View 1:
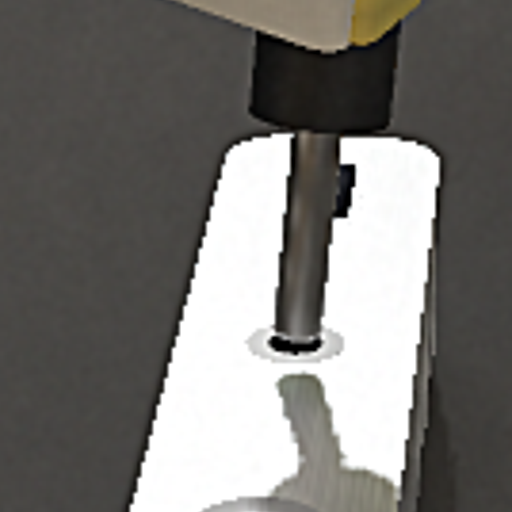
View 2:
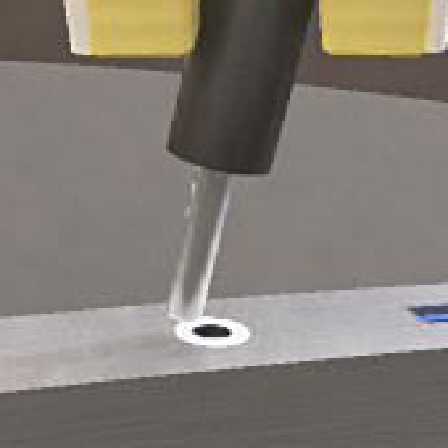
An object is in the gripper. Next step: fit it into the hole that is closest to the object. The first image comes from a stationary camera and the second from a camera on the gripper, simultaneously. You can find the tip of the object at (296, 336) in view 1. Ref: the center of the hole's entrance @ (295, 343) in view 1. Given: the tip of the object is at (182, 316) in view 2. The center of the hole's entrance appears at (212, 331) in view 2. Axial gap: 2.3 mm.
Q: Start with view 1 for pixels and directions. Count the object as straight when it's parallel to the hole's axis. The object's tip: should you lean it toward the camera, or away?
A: away

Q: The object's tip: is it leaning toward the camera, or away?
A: toward

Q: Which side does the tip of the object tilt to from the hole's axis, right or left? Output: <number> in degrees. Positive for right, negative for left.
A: -4.9

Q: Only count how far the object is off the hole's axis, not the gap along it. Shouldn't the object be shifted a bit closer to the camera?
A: No
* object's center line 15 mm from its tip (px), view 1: (315, 153)
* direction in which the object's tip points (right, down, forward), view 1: [-0.07, 0.94, 0.33]
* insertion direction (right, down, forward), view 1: [0.03, 0.89, 0.45]
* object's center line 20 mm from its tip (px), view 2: (223, 139)
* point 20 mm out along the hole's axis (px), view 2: (223, 153)
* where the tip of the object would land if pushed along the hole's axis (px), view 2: (181, 335)
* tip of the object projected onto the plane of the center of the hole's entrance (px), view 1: (296, 362)

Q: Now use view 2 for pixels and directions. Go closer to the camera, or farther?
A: Farther.
